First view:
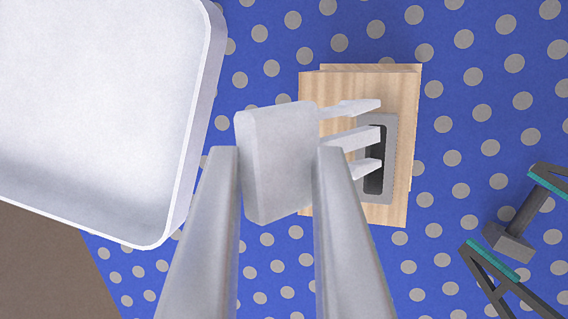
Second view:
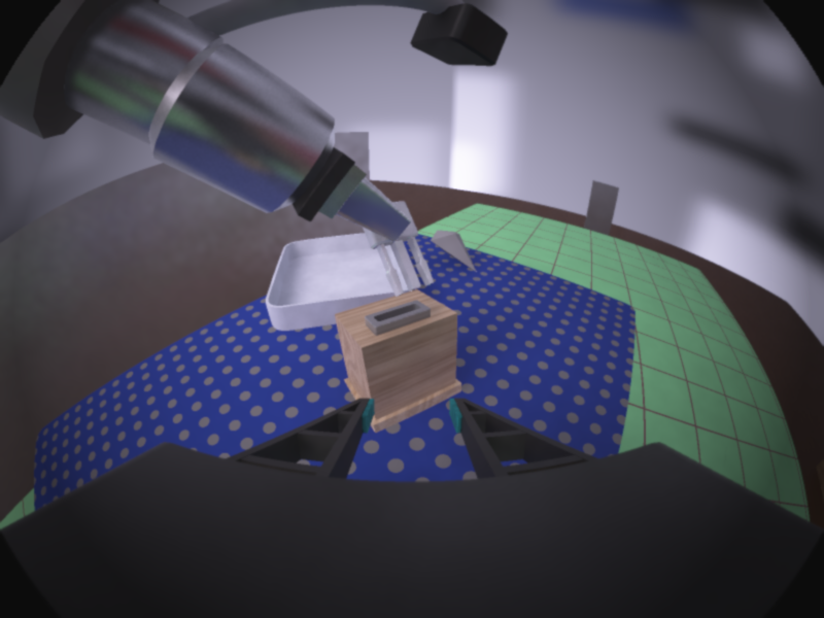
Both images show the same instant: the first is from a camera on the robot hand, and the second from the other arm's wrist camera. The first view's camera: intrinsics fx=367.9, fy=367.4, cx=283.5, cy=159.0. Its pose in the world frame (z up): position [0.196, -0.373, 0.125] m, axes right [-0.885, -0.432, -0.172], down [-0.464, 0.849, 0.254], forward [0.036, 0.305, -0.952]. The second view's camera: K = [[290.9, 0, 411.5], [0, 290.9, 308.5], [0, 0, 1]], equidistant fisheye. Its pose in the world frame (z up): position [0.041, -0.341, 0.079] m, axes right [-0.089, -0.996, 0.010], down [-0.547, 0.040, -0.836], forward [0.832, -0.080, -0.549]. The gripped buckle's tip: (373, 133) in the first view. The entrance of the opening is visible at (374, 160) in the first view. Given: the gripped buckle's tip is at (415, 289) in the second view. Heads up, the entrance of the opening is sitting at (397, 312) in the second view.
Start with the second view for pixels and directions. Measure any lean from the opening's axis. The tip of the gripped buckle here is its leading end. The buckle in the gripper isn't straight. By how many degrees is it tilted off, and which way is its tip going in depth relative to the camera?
28°, tip toward the camera

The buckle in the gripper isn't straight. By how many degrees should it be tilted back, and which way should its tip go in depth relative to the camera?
28°, tip away from the camera

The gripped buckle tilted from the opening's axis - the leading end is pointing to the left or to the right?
Right

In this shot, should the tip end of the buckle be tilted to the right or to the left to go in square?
It should be tilted to the left.

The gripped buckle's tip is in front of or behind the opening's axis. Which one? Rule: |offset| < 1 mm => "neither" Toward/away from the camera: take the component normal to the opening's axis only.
Behind

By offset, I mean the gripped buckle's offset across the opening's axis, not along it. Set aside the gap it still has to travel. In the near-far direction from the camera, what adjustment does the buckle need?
Move it nearer the camera.

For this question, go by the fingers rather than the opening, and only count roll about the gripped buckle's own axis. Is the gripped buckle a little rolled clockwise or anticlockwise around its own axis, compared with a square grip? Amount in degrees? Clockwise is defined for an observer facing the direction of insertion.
Anticlockwise, 8 degrees

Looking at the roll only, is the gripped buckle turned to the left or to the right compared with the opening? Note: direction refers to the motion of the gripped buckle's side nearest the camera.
Right

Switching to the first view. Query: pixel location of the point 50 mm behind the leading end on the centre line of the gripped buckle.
(251, 169)

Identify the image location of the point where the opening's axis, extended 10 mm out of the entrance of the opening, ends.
(372, 167)

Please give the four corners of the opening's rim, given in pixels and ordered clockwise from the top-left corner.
(366, 124), (387, 125), (382, 195), (362, 193)

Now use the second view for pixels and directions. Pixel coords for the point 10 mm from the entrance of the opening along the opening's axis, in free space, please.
(396, 295)

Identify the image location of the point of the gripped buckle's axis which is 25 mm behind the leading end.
(398, 248)

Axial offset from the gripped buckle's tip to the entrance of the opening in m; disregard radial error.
0.0101 m

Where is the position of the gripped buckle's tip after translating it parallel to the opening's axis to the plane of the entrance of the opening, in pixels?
(416, 305)

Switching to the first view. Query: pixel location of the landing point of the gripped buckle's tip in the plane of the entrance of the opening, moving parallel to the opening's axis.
(376, 128)

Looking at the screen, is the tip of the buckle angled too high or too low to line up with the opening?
Too high

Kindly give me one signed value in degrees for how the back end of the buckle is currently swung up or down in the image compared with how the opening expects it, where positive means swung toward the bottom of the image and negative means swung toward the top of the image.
+3°
